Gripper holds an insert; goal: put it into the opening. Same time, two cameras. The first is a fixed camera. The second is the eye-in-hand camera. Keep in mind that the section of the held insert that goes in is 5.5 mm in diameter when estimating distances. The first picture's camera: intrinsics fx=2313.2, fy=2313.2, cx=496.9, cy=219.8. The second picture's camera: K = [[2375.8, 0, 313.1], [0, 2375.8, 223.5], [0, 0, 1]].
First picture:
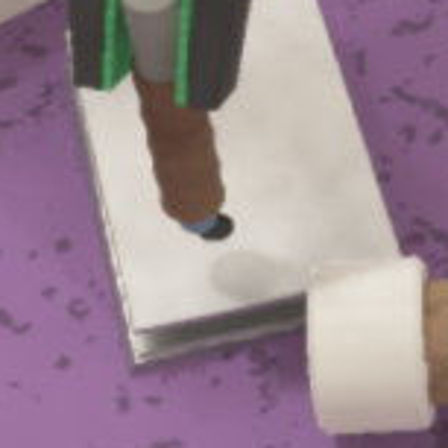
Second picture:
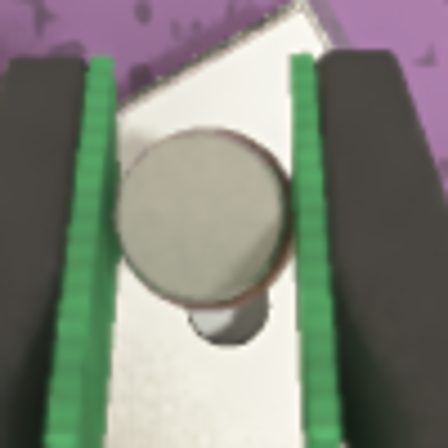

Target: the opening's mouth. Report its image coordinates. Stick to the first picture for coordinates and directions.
(214, 227)

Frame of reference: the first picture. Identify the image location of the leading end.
(197, 219)

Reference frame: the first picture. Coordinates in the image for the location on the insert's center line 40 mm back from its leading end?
(162, 50)

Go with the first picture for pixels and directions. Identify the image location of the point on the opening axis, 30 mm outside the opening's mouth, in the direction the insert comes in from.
(195, 92)

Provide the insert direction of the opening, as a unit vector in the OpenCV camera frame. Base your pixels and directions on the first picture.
[0.00, 0.64, 0.77]

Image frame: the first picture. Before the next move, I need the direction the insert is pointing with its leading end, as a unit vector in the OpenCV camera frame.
[0.01, 0.56, 0.83]

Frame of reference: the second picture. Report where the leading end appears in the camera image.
(219, 223)

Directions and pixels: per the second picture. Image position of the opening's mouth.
(228, 306)

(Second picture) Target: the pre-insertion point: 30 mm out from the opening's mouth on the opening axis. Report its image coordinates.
(229, 373)

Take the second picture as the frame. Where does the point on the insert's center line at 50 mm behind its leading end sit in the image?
(200, 216)

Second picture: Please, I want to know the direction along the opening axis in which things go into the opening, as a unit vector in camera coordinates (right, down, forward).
[-0.04, -0.10, 0.99]

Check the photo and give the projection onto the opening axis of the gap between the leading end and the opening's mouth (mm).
10 mm

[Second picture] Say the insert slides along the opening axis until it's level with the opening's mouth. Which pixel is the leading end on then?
(219, 209)

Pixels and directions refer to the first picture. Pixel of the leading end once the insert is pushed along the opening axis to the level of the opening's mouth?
(203, 262)

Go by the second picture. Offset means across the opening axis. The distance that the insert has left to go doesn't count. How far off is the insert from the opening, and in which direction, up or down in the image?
7 mm up

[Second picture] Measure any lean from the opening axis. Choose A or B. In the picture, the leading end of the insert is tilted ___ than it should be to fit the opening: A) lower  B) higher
A

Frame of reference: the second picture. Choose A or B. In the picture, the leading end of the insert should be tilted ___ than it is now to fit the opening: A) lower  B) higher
B

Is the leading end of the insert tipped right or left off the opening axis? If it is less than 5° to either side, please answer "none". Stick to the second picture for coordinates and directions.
none
